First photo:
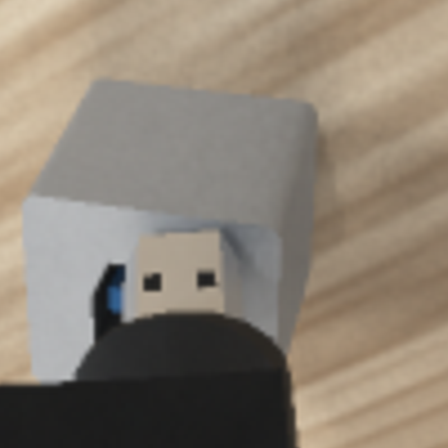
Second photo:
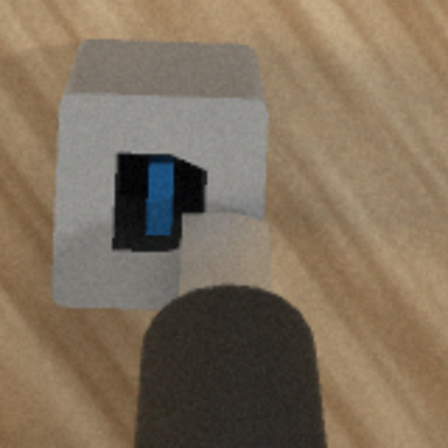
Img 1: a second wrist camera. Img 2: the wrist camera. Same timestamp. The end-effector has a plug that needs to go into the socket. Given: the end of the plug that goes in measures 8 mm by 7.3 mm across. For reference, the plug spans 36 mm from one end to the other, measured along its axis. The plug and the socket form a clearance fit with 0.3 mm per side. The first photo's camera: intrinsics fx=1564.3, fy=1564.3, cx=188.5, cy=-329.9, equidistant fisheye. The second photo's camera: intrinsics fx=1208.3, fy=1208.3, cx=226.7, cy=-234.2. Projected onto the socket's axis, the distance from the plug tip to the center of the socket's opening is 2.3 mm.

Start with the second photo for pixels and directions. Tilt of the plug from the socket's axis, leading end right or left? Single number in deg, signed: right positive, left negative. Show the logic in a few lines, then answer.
Leading end at (226, 251)
10 mm back along its center line: (228, 335)
If it were straight, that would be at (231, 308)
The difference has a component of 3.6 px left
At about 12.9 px/mm, that's 3.6 / 12.9 = 0.3 mm
Its rear end leans asin(0.3 / 10) = 2° that way, so its leading end points right
Answer: 2

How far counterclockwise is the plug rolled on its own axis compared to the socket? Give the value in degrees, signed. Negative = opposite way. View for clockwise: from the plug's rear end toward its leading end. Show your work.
Across its leading end, its midline runs from (184, 252) to (269, 249)
Matched to the socket, that would run from (184, 249) to (269, 252)
So it's rolled about 5° counterclockwise
Answer: 5

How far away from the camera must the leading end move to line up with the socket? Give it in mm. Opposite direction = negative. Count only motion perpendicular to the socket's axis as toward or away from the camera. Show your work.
The second photo: leading end at (226, 251), socket at (160, 203)
The first photo: leading end at (183, 272), socket at (149, 311)
Let g be the gap along the axis, d the offset away from the second photo's camera, and s the offset to the right in the second photo
s ≈ 5.7 mm
In the second photo it looks 3.7 mm out along the axis: 0.38 g + 0.92 d - 0.06 s = 3.7
In the first photo it looks -3.4 mm out along the axis: 0.65 g - 0.27 d - 0.71 s = -3.4
Solving: g = 2.4 mm, d = 3.4 mm
Answer: -3.4

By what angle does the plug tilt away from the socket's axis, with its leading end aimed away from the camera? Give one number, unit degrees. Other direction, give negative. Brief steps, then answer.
If it were straight, the plug would be seen about 24° from end-on
It's seen about 37° from end-on
Its rear end leans 37 - 24 = 13° away from the camera, so its leading end points toward the camera
Answer: -13
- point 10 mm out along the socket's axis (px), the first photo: (114, 396)
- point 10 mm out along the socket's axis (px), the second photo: (157, 253)
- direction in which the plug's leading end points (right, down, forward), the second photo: [-0.01, -0.27, 0.96]
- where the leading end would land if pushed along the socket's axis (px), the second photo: (225, 239)
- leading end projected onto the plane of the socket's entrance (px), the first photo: (190, 253)
